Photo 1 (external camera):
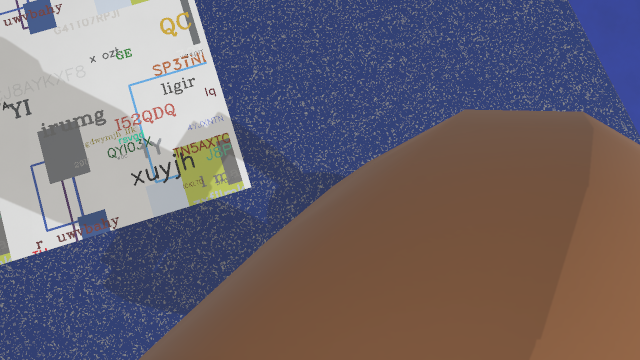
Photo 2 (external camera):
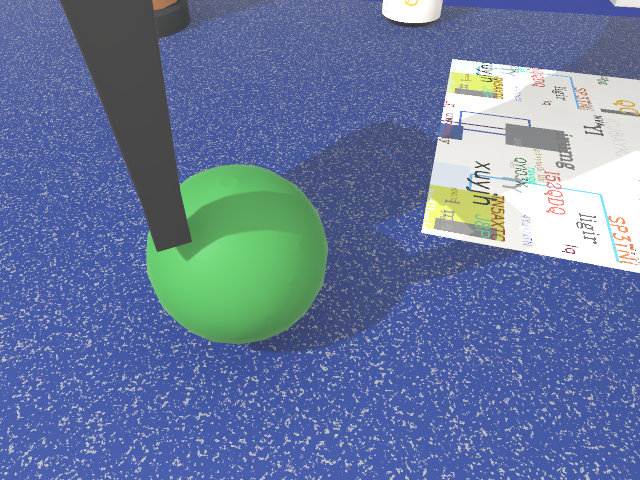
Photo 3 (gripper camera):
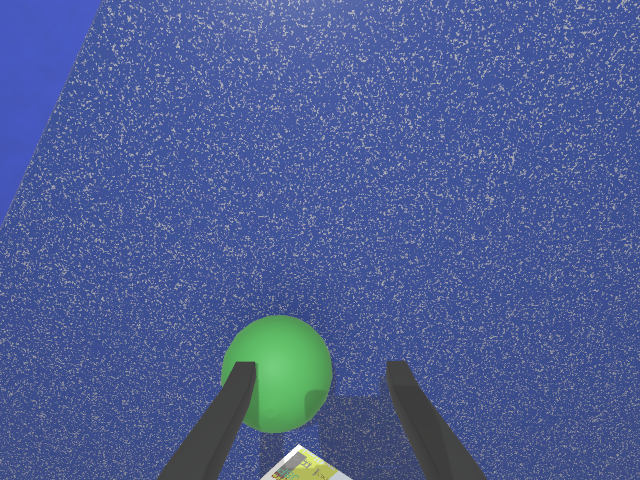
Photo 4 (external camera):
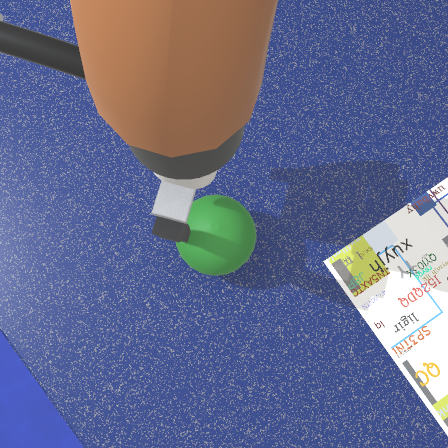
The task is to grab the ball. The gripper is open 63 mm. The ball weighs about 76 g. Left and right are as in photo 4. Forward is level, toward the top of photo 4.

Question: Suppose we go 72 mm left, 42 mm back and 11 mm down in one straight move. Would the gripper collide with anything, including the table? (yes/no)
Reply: no
